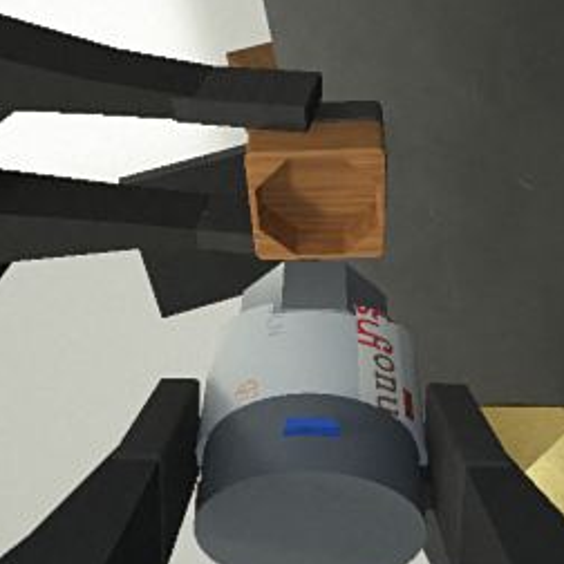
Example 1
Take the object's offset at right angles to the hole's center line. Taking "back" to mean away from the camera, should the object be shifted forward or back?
back
